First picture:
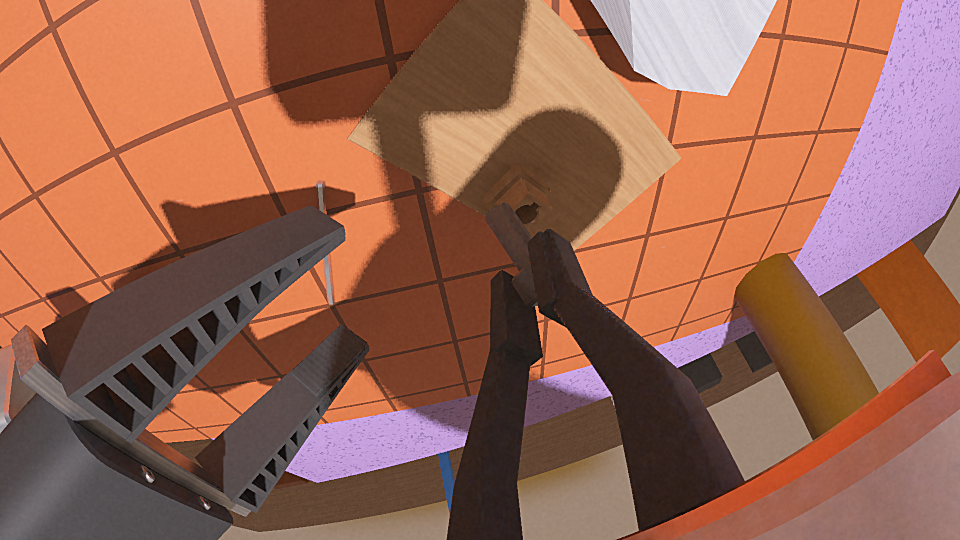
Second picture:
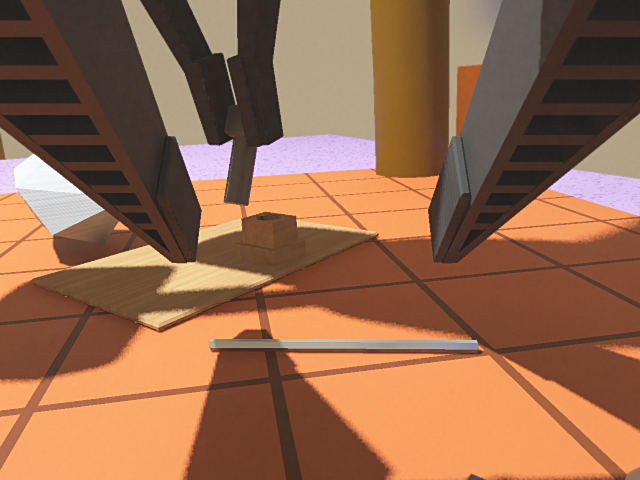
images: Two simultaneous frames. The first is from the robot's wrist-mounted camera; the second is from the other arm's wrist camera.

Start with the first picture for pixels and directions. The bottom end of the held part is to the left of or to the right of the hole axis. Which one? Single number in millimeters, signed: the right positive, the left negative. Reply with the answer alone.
-9.1
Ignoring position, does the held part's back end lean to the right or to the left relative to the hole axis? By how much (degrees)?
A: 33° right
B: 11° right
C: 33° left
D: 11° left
B
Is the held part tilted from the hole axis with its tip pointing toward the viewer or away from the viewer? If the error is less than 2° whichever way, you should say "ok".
Toward
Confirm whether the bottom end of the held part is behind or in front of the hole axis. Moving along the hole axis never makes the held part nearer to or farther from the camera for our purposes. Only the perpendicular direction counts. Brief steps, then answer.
The first picture: tip at (495, 213), hole at (525, 215)
The second picture: tip at (236, 204), hole at (268, 217)
Let g be the gap along the axis, d the offset away from the first picture's camera, and s the offset to the right in the first picture
s ≈ -9.1 mm
In the first picture it looks -4.6 mm out along the axis: 0.7 g + 0.72 d + 0.03 s = -4.6
In the second picture it looks -10.4 mm across the axis (right is positive): 0.95 d - 0.32 s = -10.4
Solving: g = 8.2 mm, d = -14.0 mm
Answer: In front
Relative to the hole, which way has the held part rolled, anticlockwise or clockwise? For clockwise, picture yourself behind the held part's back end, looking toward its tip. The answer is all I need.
Anticlockwise
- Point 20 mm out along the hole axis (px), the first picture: (543, 255)
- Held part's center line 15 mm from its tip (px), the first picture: (519, 248)
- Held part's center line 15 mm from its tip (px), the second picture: (243, 160)
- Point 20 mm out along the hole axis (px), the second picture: (265, 162)
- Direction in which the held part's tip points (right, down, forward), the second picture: [-0.15, 0.99, -0.04]
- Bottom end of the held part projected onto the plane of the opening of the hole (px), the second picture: (238, 227)
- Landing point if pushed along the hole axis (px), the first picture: (489, 197)
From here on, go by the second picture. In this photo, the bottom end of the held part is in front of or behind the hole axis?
In front
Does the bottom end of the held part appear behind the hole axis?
No
